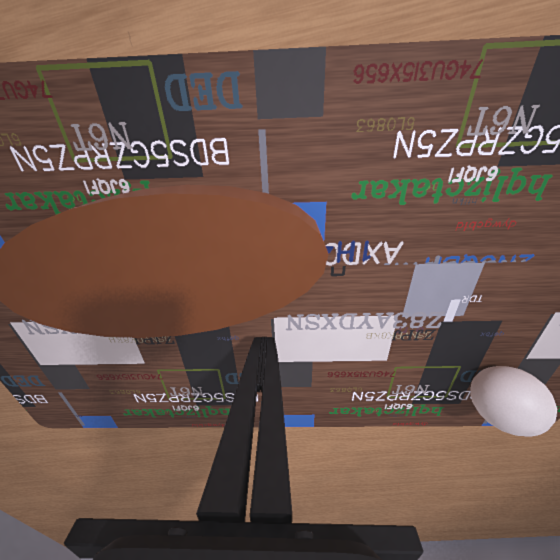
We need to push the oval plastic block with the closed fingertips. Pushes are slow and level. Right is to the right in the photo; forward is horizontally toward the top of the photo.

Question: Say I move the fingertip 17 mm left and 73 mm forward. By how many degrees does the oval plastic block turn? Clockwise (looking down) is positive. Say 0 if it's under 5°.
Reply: -33
